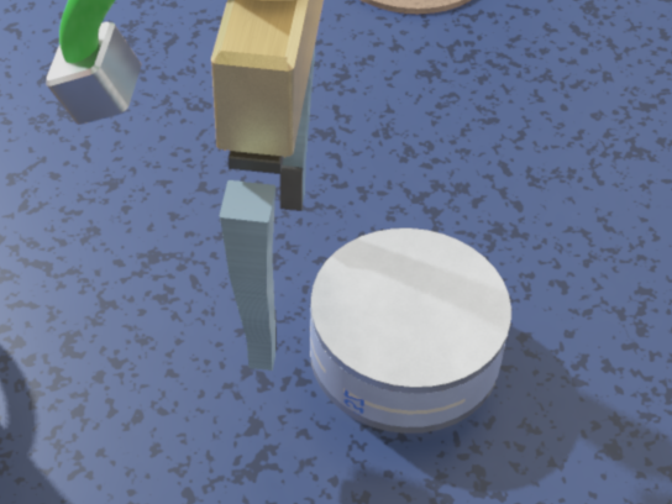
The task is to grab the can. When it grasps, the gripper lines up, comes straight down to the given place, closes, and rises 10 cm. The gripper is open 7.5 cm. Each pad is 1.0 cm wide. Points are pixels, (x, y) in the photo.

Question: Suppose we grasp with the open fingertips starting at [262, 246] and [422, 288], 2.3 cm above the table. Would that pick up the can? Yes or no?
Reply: No
